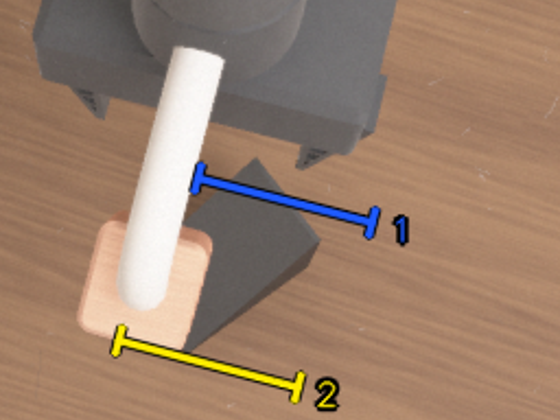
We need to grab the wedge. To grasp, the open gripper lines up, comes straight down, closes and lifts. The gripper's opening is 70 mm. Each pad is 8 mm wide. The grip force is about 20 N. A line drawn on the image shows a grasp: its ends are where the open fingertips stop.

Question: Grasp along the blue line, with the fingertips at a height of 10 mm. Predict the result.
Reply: It slips out as the fingers close.
